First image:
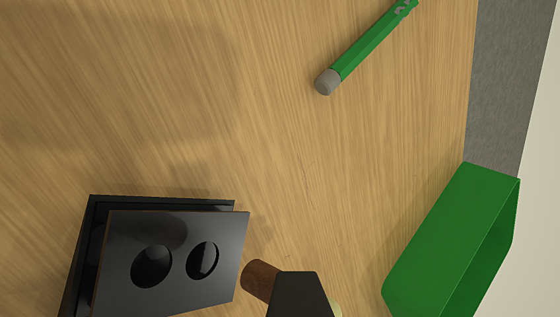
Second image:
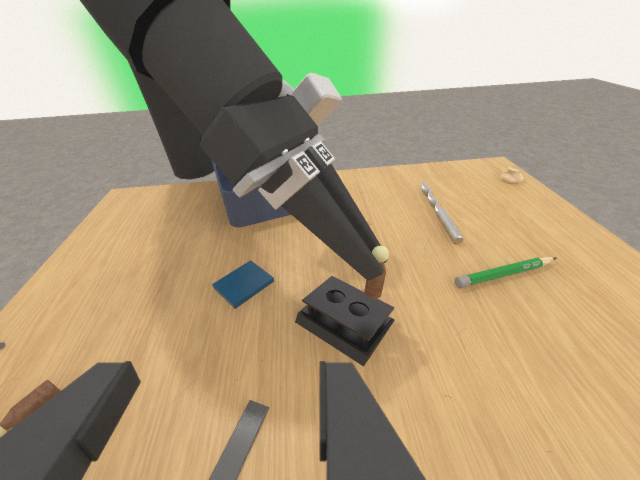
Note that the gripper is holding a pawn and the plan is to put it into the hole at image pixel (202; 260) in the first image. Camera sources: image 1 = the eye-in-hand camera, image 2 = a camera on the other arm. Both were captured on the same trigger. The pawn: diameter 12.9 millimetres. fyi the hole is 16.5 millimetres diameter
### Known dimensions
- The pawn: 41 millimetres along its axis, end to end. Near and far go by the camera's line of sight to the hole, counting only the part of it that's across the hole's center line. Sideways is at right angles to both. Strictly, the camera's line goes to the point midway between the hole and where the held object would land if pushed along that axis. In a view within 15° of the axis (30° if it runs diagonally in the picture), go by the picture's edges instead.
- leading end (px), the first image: (251, 274)
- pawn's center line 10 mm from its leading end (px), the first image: (269, 284)
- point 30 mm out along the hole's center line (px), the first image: (251, 289)
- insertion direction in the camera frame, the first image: [-0.73, -0.16, 0.67]
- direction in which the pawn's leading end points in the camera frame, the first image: [-0.73, -0.16, 0.67]
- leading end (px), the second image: (372, 293)
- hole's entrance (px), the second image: (358, 308)
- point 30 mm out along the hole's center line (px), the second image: (363, 279)
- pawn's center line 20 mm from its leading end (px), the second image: (376, 272)
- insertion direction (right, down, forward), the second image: [-0.05, 0.85, 0.52]
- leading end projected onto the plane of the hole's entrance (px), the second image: (368, 313)
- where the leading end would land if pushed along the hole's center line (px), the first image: (219, 256)
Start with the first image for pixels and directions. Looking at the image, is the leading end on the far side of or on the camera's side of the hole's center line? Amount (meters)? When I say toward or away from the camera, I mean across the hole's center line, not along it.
0.0072 m to the far side
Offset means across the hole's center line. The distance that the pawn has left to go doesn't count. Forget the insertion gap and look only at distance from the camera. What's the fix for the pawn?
Move it toward the camera.
